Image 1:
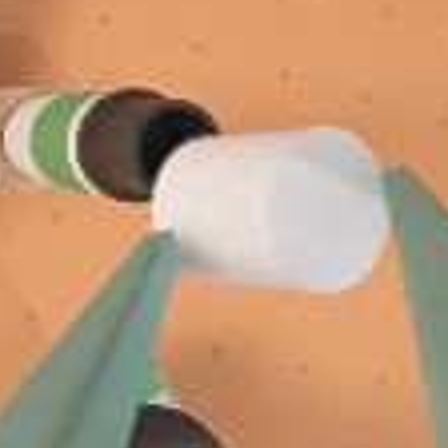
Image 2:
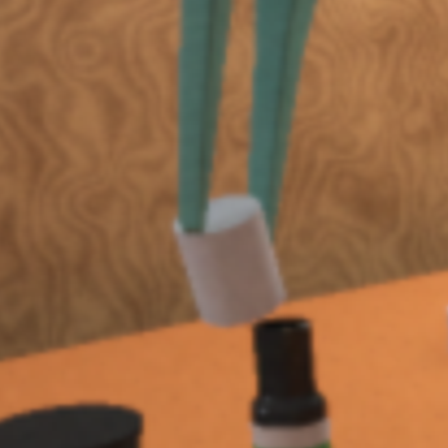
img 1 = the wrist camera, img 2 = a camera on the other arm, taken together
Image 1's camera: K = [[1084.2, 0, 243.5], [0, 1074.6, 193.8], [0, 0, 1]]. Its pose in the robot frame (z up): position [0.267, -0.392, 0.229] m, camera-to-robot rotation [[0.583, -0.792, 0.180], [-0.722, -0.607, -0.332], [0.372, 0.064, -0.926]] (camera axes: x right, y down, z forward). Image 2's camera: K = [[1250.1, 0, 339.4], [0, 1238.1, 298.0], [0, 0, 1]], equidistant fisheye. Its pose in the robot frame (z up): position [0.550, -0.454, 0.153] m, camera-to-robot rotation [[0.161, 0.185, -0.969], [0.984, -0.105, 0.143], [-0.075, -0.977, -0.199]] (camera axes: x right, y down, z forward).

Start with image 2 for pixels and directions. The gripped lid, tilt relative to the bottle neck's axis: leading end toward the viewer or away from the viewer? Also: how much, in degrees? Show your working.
If it were straight, the gripped lid would be seen about 79° from end-on
It's seen about 65° from end-on
Its back end leans 79 - 65 = 14° toward the viewer, so its leading end points away from the viewer
Answer: away, 14°
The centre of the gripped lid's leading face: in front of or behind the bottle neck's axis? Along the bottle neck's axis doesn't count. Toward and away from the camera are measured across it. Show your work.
Image 2: leading end at [243, 306], bottle neck at [281, 323]
Image 1: leading end at [212, 209], bottle neck at [177, 148]
Let g be the gap along the axis, d the offset away from image 2's camera, and s the offset to the right in image 2
s ≈ -7.8 mm
In image 2 it looks 4.4 mm out along the axis: 0.98 g + 0.22 d = 4.4
In image 1 it looks 7.4 mm across the axis (down is positive): 0.78 d - 0.63 s = 7.4
Solving: g = 3.8 mm, d = 3.2 mm
Answer: behind
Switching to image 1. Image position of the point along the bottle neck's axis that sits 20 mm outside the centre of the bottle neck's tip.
[233, 153]
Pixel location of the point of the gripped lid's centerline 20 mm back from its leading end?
[318, 209]
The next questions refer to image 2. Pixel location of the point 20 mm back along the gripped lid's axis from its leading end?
[219, 223]
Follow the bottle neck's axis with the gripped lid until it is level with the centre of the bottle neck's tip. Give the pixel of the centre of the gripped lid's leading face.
[244, 323]
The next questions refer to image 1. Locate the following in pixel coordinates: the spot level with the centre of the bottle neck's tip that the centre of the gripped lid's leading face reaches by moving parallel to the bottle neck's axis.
[202, 207]
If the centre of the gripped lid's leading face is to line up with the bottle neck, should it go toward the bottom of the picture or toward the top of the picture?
up
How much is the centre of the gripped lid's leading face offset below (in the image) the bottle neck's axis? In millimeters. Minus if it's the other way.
+7.1
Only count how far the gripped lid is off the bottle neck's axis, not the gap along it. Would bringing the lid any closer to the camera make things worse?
No
